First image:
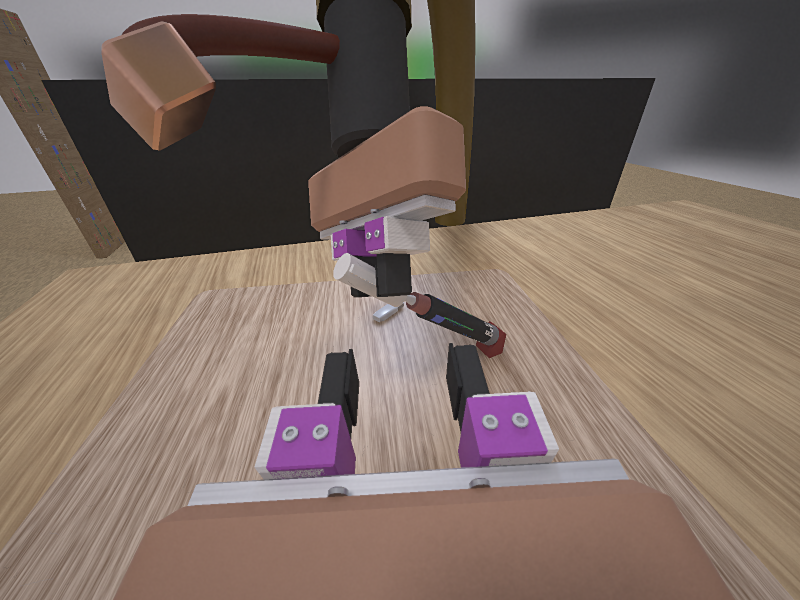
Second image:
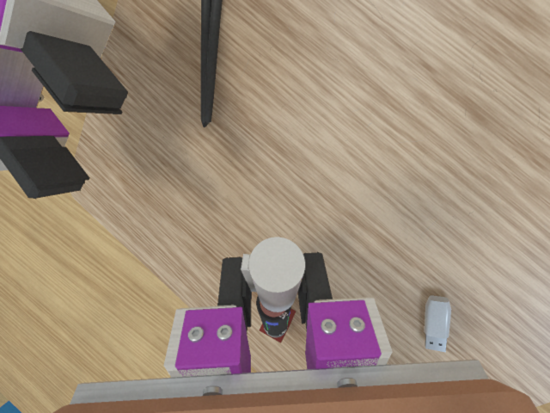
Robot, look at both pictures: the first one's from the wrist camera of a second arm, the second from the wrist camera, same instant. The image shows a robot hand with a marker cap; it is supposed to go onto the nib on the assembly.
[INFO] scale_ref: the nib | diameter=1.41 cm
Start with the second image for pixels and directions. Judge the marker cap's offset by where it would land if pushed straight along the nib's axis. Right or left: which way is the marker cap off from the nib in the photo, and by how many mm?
Right, 1.8 mm

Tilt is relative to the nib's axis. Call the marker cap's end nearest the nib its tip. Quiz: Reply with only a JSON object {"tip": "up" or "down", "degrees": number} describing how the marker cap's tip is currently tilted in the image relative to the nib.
{"tip": "up", "degrees": 2}

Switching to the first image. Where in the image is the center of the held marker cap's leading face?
[399, 295]

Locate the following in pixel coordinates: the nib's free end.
[404, 296]

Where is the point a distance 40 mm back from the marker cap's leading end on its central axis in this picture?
[352, 271]

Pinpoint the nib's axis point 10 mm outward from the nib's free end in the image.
[393, 292]

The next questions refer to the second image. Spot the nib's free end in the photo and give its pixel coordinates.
[273, 294]

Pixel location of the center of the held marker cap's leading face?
[277, 292]

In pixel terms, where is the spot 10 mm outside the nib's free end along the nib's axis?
[272, 289]

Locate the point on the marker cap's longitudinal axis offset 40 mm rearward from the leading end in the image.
[276, 270]

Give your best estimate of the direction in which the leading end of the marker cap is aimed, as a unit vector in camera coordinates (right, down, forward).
[0.02, 0.43, 0.90]

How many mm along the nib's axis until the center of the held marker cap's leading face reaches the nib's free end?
3.3 mm

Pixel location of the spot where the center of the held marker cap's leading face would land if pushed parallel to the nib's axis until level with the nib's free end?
[277, 293]

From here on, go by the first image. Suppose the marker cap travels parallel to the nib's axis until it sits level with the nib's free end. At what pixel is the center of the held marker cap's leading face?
[402, 297]

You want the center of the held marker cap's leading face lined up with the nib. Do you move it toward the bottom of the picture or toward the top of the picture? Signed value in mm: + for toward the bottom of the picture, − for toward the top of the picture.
-0.6

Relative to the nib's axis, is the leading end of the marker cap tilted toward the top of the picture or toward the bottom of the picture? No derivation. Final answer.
Down

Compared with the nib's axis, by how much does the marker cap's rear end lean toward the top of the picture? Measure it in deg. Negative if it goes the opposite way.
2
